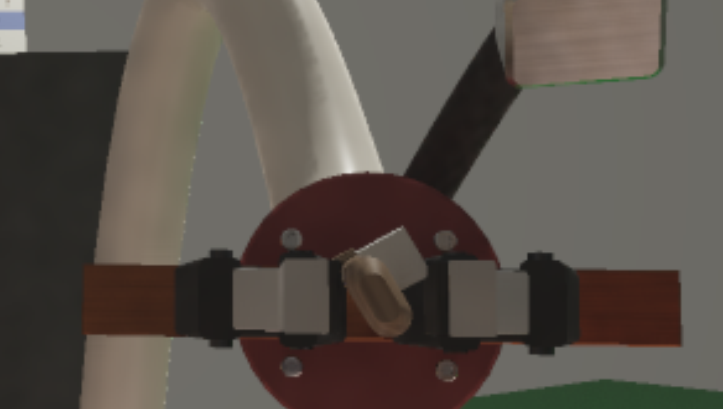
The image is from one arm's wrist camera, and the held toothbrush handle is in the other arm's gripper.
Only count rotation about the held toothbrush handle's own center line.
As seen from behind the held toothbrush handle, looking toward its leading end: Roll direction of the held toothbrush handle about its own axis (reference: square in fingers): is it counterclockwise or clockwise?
Clockwise

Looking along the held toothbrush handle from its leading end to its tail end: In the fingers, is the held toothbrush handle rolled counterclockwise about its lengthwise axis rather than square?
Yes

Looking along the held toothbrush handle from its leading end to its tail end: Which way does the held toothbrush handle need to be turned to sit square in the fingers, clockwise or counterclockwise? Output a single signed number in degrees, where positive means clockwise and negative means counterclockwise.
30

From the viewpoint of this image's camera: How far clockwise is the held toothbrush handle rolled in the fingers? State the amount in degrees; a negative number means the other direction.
-30
